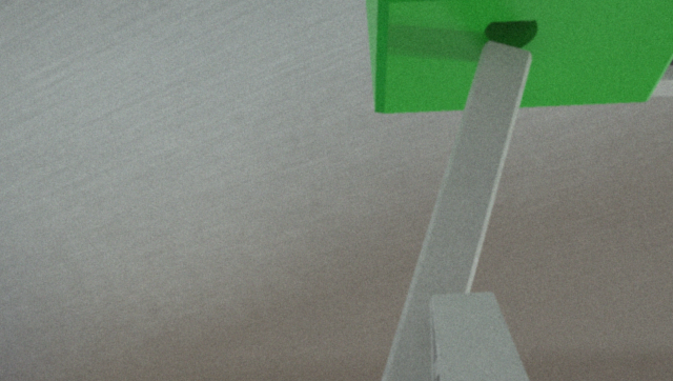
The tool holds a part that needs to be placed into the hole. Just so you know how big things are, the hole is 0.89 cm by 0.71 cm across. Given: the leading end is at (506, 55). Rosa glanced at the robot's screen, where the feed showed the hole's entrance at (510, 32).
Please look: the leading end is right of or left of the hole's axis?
left
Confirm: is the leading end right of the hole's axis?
no
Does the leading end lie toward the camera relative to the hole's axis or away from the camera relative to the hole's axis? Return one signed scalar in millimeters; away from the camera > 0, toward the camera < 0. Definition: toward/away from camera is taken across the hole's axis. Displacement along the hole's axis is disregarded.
3.4
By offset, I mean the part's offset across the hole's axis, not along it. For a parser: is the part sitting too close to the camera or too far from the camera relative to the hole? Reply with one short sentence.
It is too far from the camera.
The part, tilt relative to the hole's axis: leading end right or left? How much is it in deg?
right, 20 degrees
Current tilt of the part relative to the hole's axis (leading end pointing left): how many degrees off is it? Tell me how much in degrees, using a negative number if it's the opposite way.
-20
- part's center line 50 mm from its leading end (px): (427, 331)
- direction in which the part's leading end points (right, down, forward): [0.29, -0.86, 0.41]
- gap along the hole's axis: 1.6 mm
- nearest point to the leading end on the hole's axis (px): (511, 40)
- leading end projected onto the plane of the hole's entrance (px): (505, 48)
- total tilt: 21 degrees
